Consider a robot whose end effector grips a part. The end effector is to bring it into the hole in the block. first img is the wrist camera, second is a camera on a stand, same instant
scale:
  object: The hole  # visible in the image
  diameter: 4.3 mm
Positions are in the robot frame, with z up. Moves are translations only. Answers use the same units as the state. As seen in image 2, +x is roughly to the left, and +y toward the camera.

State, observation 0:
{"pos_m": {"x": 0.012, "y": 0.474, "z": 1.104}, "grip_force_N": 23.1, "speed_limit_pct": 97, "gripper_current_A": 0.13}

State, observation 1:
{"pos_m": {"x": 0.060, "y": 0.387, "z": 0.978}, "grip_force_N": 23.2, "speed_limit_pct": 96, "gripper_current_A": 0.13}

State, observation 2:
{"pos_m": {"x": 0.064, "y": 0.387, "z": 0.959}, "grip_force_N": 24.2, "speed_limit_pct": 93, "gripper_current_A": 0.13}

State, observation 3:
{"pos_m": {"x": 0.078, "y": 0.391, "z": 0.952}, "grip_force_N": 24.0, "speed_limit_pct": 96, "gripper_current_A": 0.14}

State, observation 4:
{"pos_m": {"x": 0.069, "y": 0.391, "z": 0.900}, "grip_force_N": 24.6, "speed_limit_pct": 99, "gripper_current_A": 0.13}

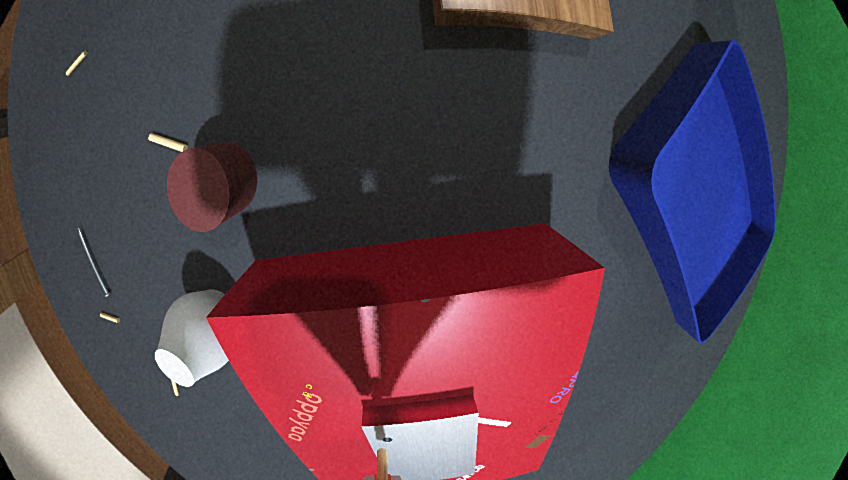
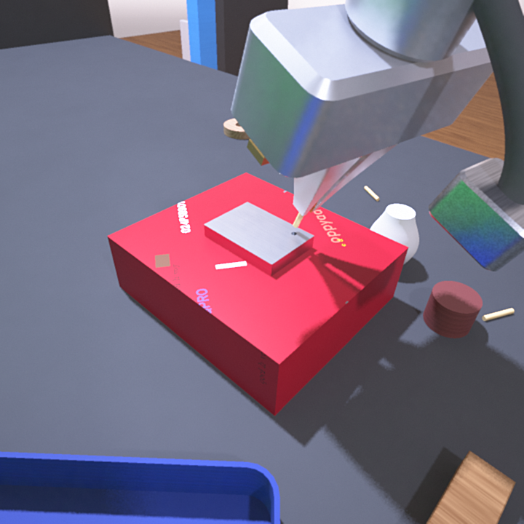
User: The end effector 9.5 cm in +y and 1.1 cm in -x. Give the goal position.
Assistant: {"x": 0.058, "y": 0.486, "z": 0.900}
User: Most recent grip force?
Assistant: 24.6 N
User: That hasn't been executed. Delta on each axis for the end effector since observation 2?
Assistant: {"x": 0.005, "y": 0.004, "z": -0.059}
